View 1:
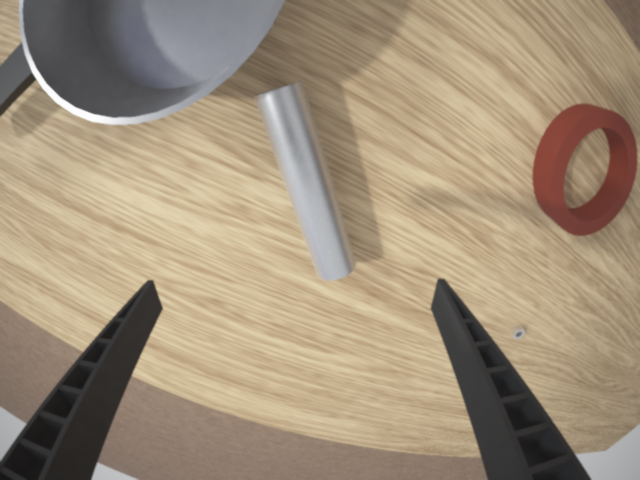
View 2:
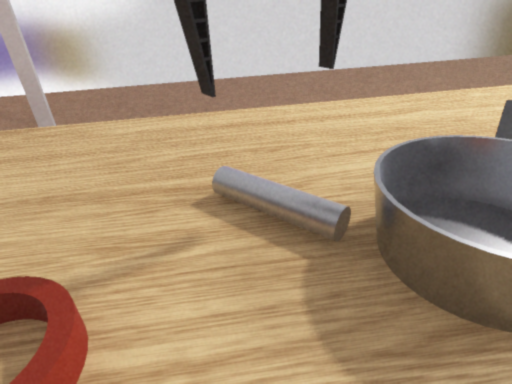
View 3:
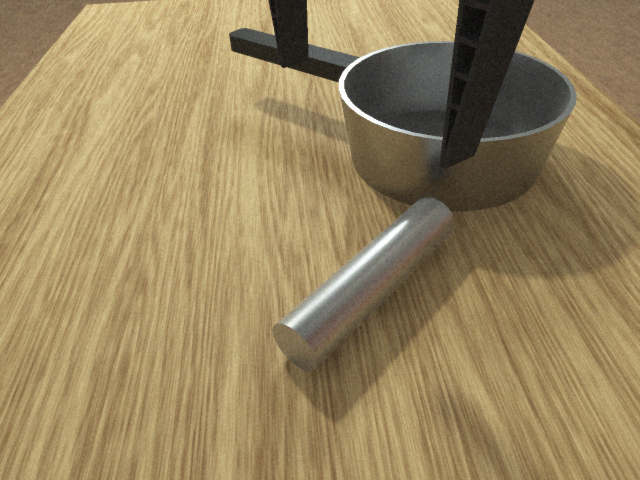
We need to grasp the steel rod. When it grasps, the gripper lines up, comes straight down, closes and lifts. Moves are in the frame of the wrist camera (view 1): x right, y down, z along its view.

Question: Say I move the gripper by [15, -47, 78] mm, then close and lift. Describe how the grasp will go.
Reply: It slips out of the fingers as they lift.

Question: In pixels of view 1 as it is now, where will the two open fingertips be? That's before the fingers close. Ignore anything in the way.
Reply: [239, 197] and [414, 195]

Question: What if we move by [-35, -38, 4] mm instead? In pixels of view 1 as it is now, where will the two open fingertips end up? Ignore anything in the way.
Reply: [96, 202] and [341, 193]

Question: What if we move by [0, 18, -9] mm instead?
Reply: [151, 345] and [439, 347]

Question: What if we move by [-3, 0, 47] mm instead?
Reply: [194, 280] and [397, 279]
